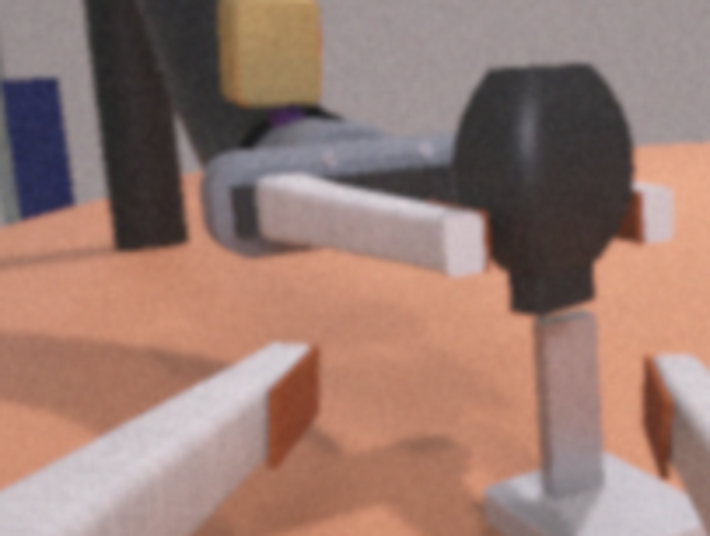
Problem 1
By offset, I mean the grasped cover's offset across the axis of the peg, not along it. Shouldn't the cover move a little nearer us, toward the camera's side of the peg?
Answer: No
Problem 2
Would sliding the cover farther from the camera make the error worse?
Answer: No
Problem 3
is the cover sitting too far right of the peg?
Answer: no
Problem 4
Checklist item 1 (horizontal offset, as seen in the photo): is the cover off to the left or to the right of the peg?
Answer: Left
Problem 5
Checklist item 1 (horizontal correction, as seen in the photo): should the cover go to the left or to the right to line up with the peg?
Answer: Right
